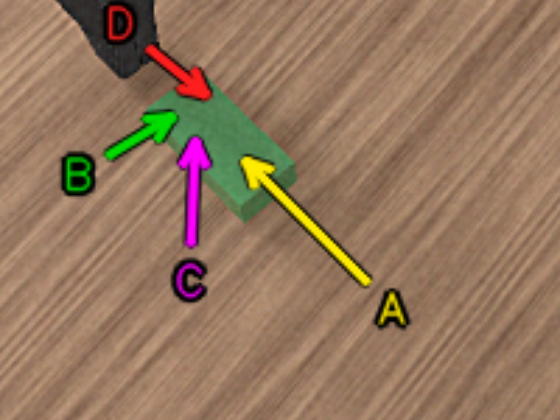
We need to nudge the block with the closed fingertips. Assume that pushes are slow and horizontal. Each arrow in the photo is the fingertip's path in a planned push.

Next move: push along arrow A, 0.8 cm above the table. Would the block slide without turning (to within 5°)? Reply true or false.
true
